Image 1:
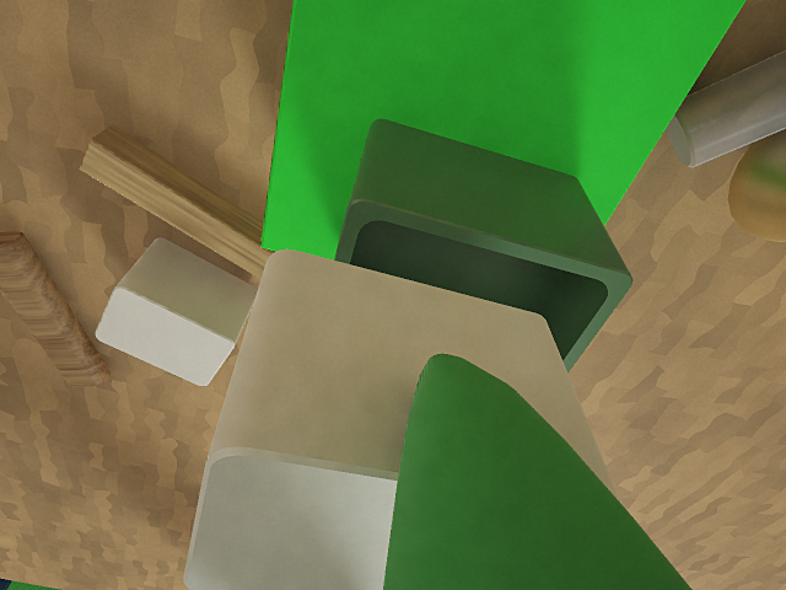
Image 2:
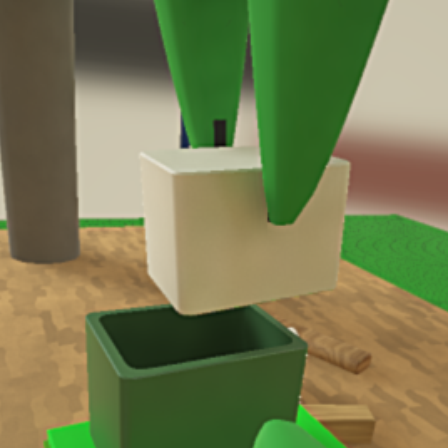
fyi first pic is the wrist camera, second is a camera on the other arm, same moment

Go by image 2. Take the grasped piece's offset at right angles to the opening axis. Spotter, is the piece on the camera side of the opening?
No

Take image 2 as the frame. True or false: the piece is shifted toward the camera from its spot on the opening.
False

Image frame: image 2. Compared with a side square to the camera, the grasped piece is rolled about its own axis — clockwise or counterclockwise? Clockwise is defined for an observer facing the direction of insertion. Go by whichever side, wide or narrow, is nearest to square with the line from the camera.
Counterclockwise

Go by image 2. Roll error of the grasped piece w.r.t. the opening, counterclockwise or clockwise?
Clockwise

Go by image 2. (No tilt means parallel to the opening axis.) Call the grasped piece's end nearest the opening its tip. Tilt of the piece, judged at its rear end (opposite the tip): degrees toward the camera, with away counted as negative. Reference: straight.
3°
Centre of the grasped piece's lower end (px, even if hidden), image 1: (387, 354)
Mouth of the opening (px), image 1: (460, 320)
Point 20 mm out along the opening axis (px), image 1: (465, 391)
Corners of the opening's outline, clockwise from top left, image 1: (363, 215), (616, 284), (534, 401), (325, 351)
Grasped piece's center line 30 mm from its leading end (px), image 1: (392, 503)
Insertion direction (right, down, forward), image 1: [0.06, -0.61, 0.79]
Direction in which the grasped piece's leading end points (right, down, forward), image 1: [-0.03, -0.62, 0.79]
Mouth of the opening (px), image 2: (195, 329)
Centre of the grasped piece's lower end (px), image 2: (240, 280)
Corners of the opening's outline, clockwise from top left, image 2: (95, 315), (241, 298), (298, 343), (130, 372)
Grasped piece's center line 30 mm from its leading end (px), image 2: (242, 184)
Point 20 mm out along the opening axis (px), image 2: (199, 268)
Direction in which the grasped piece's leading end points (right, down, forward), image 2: [-0.03, 0.89, 0.45]
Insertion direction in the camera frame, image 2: [-0.10, 0.91, 0.40]
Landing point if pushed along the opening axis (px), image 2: (236, 322)
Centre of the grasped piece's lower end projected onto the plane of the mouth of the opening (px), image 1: (392, 306)
